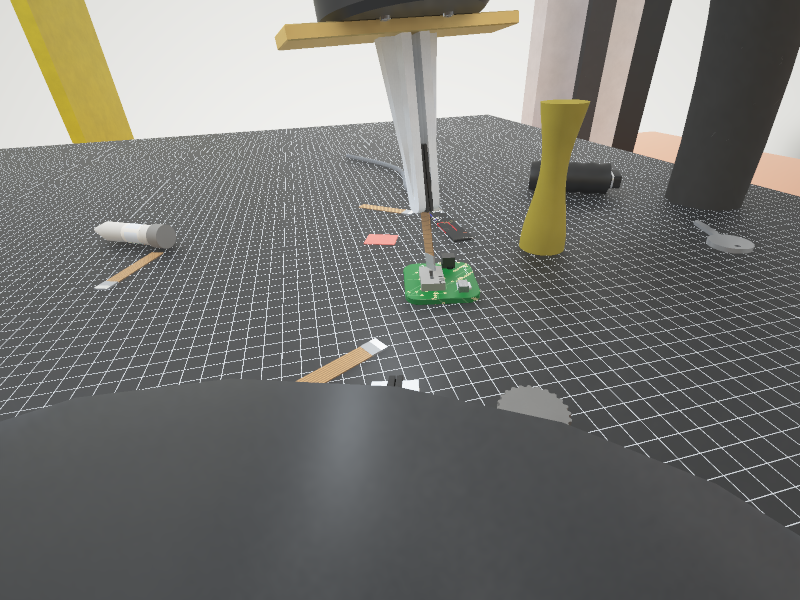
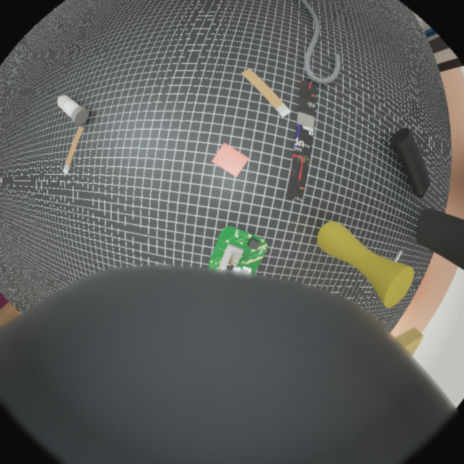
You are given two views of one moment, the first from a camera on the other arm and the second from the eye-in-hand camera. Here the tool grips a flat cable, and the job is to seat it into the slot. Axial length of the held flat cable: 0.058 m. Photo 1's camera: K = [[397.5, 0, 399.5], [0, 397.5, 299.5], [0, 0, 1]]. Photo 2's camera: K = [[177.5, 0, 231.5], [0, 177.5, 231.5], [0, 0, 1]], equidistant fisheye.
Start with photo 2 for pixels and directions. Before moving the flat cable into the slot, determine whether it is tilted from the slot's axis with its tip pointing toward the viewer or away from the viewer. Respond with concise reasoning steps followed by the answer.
Tip at (232, 256)
20 mm back along its center line: (231, 263)
If it were straight, that would be at (233, 266)
The difference has a component of 3.0 px toward the viewer
At about 1.11 px/mm, that's 3.0 / 1.11 = 2.7 mm
Its tail end leans asin(2.7 / 20) = 8° that way, so its tip points away from the viewer
Answer: Away

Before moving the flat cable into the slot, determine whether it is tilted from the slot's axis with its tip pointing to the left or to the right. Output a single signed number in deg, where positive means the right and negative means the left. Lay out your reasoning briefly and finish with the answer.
Tip at (232, 256)
20 mm back along its center line: (231, 263)
If it were straight, that would be at (233, 266)
The difference has a component of 1.3 px to the left
At about 1.27 px/mm, that's 1.3 / 1.27 = 1.0 mm
Its tail end leans asin(1.0 / 20) = 3° that way, so its tip points to the right
Answer: 3

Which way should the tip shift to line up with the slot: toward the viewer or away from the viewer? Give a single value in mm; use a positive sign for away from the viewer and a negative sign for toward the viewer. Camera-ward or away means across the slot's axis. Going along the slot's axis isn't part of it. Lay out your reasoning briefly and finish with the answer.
Photo 2: tip at (232, 256), slot at (231, 259)
Photo 1: tip at (431, 268), slot at (431, 274)
Let g be the gap along the axis, d the offset away from photo 2's camera, and s the offset to the right in photo 2
s ≈ 1.7 mm
In photo 2 it looks -2.6 mm out along the axis: 0.44 g + 0.9 d - 0.01 s = -2.6
In photo 1 it looks 3.8 mm out along the axis: 0.88 g - 0.41 d + 0.23 s = 3.8
Solving: g = 2.1 mm, d = -3.9 mm
Answer: 3.9

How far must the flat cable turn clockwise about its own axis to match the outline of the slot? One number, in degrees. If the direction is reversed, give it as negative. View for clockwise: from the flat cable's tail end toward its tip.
26
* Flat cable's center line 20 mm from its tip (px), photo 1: (427, 238)
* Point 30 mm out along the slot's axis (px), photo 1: (432, 229)
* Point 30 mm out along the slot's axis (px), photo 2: (231, 276)
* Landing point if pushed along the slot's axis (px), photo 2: (232, 255)
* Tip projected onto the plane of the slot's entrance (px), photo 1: (431, 271)
